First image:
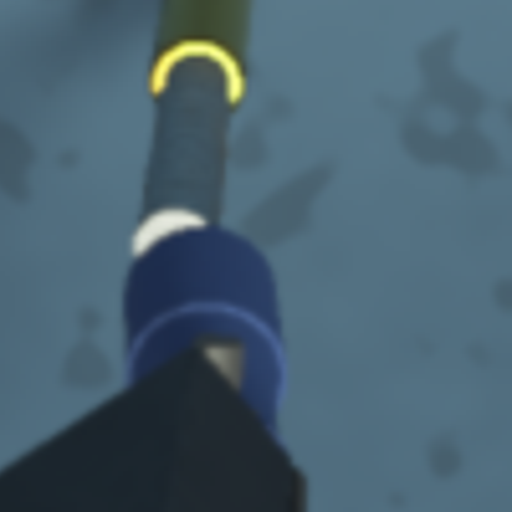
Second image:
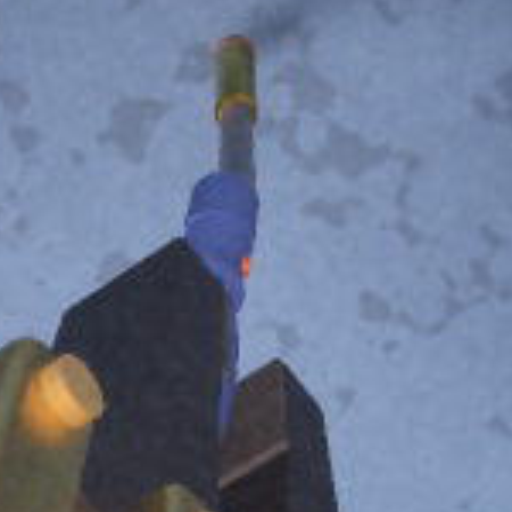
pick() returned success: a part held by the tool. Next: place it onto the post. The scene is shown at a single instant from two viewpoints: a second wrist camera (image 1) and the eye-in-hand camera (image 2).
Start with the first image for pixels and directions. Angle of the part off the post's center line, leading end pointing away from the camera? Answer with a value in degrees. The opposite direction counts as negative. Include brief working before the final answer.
Leading end at [200, 293]
10 mm back along its center line: [205, 363]
If it were straight, that would be at [192, 366]
The difference has a component of 4.9 px towards the camera
At about 15.56 px/mm, that's 4.9 / 15.56 = 0.3 mm
Its rear end leans asin(0.3 / 10) = 2° that way, so its leading end points away from the camera
=> 2
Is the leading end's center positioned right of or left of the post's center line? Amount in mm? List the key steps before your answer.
Leading end at [200, 293], post at [176, 250]
Gap along the axis ≈ 5.2 mm
Pushed straight on, it lands at [203, 258]
Its miss has a component of 28.3 px right
Scale that way ≈ 15.92 px/mm
Offset = 28.3 / 15.92 = 1.8 mm
=> Right, 1.8 mm
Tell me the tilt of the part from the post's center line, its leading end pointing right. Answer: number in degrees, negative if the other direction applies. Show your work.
Leading end at [200, 293]
10 mm back along its center line: [205, 363]
If it were straight, that would be at [192, 366]
The difference has a component of 12.0 px right
At about 17.31 px/mm, that's 12.0 / 17.31 = 0.7 mm
Its rear end leans asin(0.7 / 10) = 4° that way, so its leading end points left
=> -4
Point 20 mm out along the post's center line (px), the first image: [157, 396]
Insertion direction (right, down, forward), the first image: [0.04, -0.35, 0.94]
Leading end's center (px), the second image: [224, 202]
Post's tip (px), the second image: [237, 189]
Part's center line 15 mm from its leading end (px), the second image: [215, 254]
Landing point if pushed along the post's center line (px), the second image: [224, 186]
